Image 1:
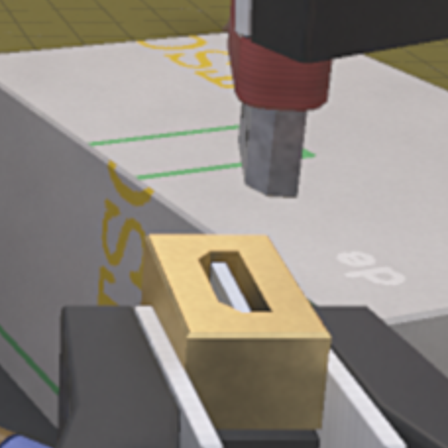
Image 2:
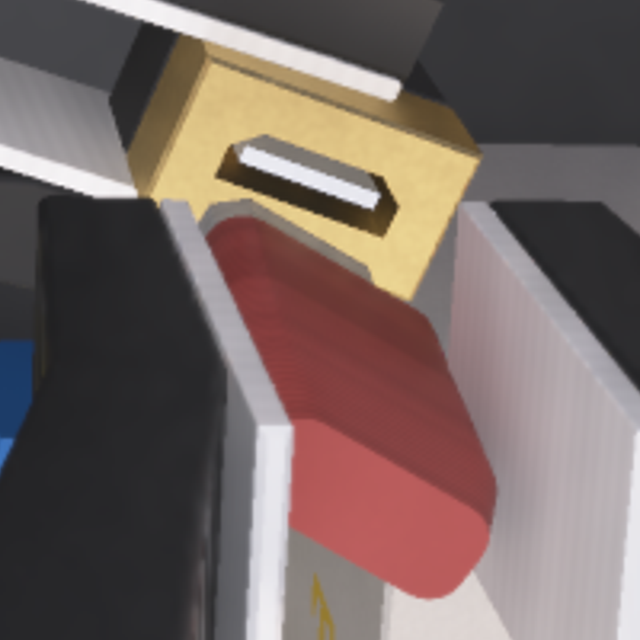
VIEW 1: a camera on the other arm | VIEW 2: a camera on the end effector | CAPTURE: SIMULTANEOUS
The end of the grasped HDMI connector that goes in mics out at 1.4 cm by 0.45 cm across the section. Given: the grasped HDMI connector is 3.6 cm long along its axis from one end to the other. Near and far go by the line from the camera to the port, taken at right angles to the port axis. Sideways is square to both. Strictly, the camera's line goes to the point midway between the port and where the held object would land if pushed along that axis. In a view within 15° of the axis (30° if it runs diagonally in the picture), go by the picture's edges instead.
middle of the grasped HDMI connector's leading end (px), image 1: (265,165)
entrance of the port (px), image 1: (231,279)
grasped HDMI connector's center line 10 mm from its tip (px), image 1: (275,66)
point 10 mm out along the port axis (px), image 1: (238,186)
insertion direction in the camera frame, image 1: [0.00, 0.95, 0.30]
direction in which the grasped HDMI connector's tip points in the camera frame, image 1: [0.00, 0.93, 0.37]
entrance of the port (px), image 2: (311,181)
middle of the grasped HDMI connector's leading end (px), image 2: (291,255)
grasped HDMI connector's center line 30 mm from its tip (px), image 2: (350,457)
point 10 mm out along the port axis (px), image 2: (338,236)
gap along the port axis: 13.7 mm
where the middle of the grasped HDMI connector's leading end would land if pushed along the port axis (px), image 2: (258,179)
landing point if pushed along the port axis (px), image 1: (254,297)
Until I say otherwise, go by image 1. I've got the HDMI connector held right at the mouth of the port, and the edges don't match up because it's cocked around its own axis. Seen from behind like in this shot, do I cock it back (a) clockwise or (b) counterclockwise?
b
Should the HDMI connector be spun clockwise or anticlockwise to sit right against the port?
anticlockwise
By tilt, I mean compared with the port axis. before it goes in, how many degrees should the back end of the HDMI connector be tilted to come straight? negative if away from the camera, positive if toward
-4°
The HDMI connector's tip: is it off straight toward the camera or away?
Away, by 4°.
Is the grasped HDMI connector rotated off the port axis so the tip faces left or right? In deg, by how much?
left, 1°
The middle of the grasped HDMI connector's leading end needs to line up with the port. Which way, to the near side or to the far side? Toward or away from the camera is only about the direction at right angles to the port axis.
far side
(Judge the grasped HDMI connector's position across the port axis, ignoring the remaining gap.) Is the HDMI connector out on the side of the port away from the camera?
No
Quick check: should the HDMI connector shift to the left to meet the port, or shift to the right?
It should shift to the left.
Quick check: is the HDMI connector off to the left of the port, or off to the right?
It's off to the right.
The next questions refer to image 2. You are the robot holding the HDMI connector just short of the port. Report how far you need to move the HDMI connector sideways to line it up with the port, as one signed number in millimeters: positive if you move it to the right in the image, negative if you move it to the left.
+3.6 mm
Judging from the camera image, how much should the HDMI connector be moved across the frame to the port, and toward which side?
3.6 mm toward the right
